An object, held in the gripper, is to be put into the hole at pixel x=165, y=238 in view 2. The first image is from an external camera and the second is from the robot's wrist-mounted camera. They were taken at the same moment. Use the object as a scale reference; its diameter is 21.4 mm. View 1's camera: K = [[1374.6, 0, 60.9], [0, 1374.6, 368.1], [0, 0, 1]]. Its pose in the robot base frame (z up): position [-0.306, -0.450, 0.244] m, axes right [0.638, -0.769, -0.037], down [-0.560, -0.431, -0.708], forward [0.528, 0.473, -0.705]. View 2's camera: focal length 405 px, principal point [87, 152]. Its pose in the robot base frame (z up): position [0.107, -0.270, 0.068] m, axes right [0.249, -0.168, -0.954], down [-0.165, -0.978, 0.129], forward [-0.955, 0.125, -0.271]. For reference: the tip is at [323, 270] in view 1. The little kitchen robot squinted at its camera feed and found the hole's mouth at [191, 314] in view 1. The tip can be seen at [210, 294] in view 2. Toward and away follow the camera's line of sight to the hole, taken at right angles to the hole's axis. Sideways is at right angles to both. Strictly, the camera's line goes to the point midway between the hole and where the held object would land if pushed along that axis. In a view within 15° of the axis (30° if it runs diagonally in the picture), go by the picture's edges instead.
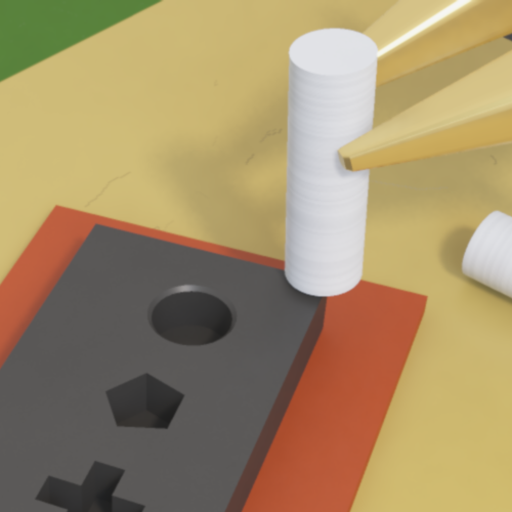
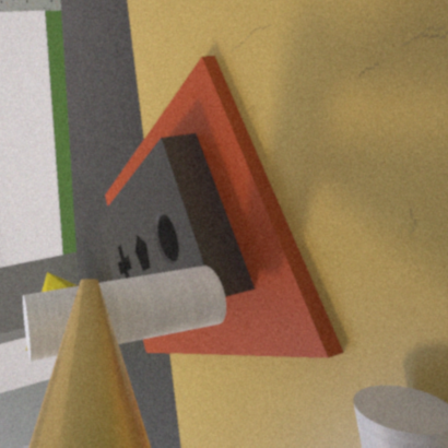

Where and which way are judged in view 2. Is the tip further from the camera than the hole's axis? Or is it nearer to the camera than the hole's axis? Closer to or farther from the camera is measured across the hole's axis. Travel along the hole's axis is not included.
nearer

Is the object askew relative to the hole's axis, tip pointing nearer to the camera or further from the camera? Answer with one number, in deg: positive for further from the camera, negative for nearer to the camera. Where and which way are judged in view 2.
-0.9

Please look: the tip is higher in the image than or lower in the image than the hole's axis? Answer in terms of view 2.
lower

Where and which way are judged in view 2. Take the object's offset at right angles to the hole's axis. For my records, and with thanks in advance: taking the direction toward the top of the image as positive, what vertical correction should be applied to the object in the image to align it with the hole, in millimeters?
+26 mm

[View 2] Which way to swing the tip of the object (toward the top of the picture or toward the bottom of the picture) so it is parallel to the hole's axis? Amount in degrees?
3.4° up

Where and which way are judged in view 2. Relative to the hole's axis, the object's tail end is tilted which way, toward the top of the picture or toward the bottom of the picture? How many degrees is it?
3.4° up

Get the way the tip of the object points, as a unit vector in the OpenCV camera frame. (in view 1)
[0.10, 0.72, 0.69]

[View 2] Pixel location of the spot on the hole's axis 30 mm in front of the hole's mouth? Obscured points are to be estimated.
[106, 250]

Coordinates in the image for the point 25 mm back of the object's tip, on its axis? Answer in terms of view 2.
[149, 305]

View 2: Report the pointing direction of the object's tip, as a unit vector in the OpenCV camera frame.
[0.97, -0.08, 0.24]

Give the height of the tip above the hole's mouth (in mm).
2

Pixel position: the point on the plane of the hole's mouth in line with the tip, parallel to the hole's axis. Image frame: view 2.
[215, 293]

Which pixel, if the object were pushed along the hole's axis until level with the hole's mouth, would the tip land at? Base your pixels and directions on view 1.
[322, 276]
